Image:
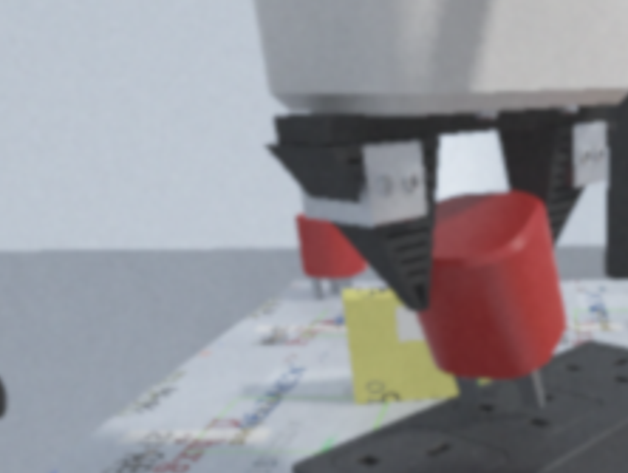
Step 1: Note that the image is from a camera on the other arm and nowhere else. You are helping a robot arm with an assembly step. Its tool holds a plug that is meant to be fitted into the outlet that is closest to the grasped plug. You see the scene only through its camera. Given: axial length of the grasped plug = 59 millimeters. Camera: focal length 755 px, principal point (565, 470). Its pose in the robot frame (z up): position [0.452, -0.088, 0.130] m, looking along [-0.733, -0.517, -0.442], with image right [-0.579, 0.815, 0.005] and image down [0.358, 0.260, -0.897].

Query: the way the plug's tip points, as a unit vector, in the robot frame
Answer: [-0.37, -0.04, -0.93]
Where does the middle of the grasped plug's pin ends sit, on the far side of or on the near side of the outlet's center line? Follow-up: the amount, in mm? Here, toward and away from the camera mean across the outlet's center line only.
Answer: Unclear from this view: probably between 2.0 mm to the near side and 10.0 mm to the far side. I'd look again from closer, or from another side.
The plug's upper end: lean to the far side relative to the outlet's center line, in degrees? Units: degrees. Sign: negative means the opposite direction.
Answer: -18
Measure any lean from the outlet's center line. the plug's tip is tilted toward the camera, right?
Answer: no
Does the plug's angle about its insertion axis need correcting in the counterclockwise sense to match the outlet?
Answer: No.
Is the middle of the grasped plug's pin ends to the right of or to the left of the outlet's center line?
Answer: Left
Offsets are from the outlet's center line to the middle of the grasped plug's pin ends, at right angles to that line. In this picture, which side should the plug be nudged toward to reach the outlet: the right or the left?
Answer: It should be nudged toward the right.
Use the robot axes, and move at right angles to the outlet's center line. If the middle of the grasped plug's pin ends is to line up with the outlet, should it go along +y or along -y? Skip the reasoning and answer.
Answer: +y
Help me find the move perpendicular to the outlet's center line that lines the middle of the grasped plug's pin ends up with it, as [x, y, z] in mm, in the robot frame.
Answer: [-0.3, 6.1, 0.0]
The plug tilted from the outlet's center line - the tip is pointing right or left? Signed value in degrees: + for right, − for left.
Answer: 11
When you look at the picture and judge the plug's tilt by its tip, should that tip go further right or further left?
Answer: The tip should go further left.
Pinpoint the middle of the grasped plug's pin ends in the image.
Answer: (513, 384)
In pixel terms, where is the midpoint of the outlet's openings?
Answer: (528, 405)
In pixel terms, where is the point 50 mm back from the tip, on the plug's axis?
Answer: (475, 250)
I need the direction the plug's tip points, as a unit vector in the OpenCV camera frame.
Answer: [0.17, 0.69, 0.70]
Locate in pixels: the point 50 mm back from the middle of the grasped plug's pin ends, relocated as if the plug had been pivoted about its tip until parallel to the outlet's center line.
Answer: (509, 229)
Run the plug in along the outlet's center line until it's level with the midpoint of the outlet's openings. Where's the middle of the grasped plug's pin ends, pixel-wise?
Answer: (513, 402)
